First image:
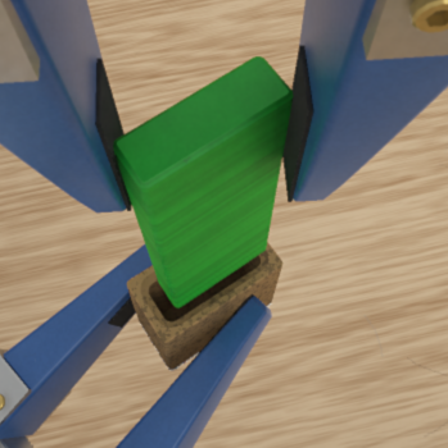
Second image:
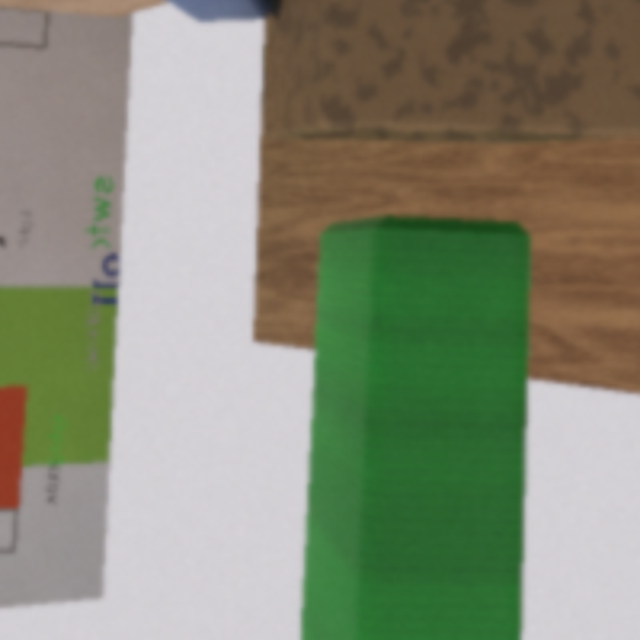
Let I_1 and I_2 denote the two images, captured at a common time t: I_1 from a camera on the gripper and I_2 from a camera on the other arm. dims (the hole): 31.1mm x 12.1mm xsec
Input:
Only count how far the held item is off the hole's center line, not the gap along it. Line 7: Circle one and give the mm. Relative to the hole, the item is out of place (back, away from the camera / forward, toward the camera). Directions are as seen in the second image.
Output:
Back, away from the camera, 1.8 mm
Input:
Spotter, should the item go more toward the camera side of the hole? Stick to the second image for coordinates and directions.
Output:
Yes
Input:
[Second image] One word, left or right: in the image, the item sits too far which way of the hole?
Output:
left
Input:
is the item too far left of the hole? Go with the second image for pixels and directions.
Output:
yes
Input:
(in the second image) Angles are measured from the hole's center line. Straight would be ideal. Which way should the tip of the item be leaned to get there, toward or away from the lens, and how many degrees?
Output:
Toward the lens, 3°
